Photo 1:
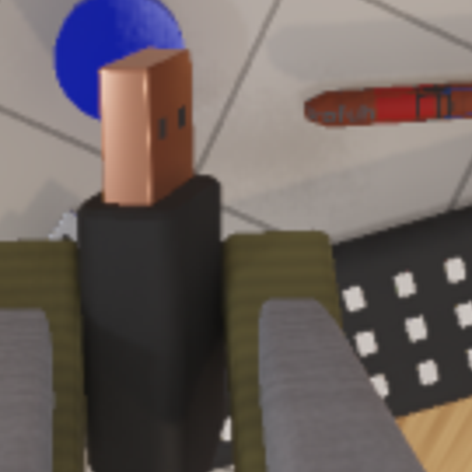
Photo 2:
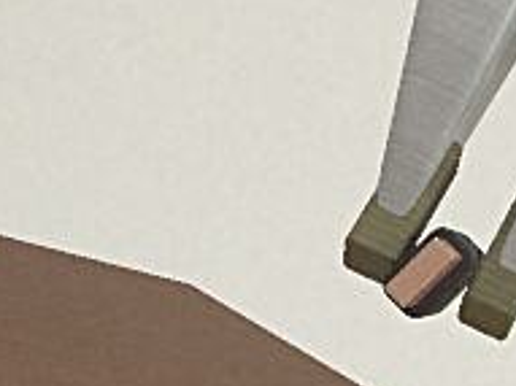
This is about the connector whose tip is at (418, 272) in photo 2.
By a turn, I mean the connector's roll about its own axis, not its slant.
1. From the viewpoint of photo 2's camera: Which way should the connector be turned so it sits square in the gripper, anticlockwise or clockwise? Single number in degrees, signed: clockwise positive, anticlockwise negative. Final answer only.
-19.9

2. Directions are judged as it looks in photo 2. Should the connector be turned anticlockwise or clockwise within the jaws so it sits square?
anticlockwise
